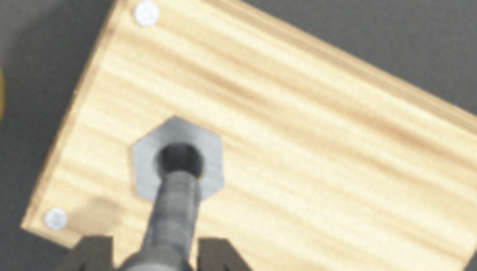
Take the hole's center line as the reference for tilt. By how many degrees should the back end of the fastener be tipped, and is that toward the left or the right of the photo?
5°, toward the right.
